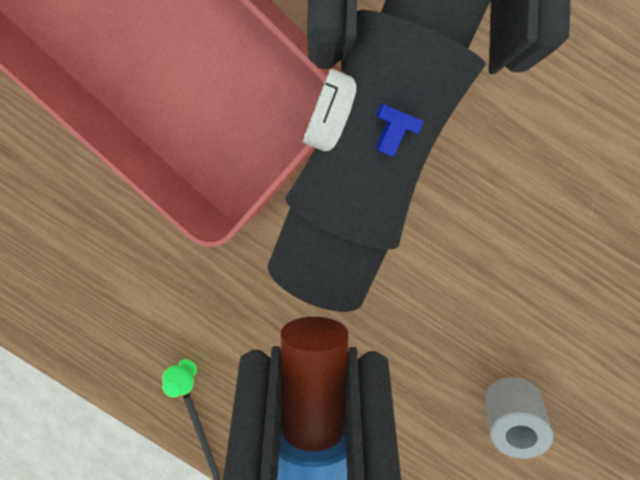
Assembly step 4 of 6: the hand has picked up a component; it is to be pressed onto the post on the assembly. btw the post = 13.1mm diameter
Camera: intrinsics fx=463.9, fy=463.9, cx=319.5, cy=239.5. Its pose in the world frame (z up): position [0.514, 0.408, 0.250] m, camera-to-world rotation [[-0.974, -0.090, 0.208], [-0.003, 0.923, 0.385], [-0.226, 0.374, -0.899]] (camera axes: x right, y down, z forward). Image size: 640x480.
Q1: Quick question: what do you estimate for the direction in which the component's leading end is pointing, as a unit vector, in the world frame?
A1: [0.34, 0.93, 0.15]
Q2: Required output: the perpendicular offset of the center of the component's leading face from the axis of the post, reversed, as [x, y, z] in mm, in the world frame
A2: [-2.1, -0.6, 8.8]
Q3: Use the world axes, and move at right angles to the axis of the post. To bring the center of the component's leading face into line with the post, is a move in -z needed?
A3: No
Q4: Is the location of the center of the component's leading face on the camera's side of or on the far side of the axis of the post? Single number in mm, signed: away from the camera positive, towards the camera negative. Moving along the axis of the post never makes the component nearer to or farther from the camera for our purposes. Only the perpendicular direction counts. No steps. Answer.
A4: 9.1
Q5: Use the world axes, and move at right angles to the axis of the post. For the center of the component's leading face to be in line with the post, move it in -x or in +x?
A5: -x
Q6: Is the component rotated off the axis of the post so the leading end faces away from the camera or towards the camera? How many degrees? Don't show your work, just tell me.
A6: 0°
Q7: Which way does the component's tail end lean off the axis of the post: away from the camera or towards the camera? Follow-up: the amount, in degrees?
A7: 0°
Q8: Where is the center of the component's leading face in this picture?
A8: [315, 283]
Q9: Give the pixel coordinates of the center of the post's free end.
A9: [314, 332]
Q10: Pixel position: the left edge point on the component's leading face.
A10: [267, 266]
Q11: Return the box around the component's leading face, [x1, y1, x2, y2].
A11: [266, 258, 362, 312]
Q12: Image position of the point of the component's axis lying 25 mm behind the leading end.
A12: [363, 171]
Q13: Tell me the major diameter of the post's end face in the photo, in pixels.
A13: 68
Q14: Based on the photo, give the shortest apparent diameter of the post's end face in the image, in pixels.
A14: 35
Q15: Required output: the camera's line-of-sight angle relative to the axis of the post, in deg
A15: 60
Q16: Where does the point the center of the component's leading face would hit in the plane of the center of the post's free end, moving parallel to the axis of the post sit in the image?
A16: [314, 310]
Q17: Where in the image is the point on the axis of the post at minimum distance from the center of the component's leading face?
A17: [315, 303]
